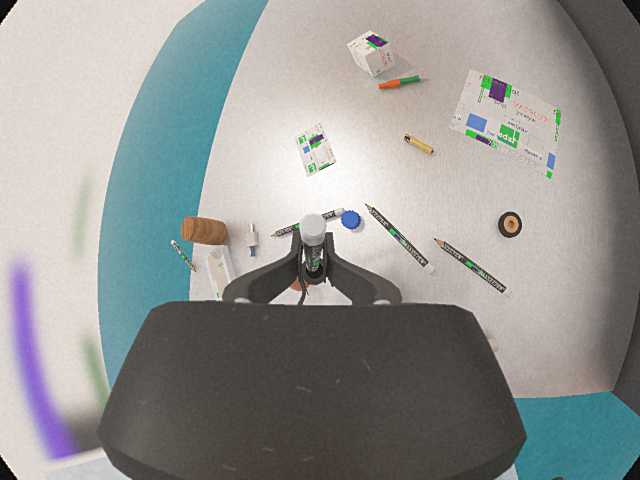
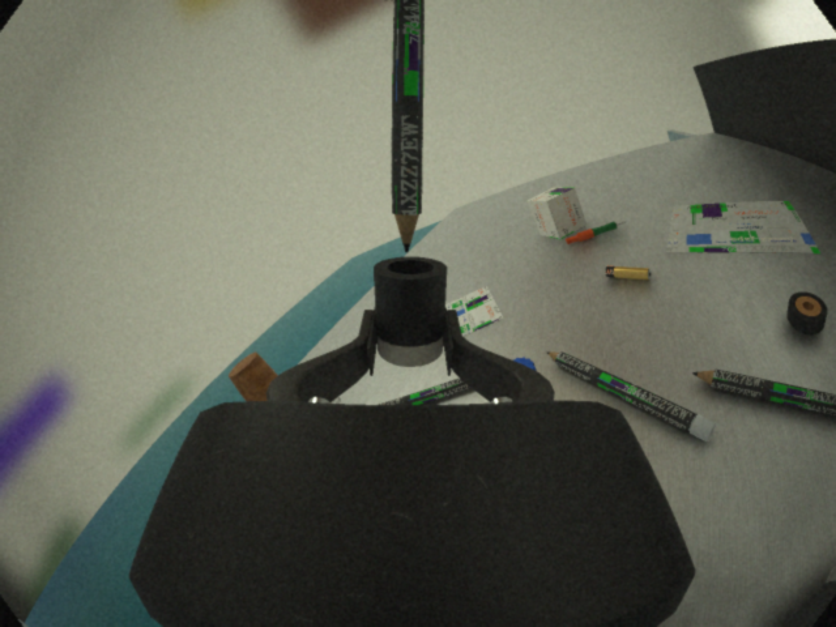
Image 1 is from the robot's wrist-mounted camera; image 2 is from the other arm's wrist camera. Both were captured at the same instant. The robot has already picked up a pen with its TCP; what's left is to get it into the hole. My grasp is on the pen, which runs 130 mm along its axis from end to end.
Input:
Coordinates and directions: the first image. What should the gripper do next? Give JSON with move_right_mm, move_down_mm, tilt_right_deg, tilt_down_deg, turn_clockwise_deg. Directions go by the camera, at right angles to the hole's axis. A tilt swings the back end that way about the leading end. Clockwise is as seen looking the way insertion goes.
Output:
{"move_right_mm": 1.9, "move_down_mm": 1.9, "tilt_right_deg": 0, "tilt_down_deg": 0, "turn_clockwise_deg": 0}
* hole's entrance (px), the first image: (314, 270)
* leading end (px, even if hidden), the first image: (312, 267)
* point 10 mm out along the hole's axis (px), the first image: (314, 268)
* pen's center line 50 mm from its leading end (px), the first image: (312, 259)
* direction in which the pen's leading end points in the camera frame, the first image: [-0.03, 0.23, 0.97]
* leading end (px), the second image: (406, 252)
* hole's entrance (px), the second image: (410, 266)
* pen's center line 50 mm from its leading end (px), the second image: (407, 104)
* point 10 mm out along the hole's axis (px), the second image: (410, 237)
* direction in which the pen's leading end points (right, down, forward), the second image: [-0.01, 0.90, 0.44]
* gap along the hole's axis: 4 mm
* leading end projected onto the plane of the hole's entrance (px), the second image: (406, 264)
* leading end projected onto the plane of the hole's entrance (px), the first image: (312, 268)

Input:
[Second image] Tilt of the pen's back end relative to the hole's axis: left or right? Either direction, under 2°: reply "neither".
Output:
neither
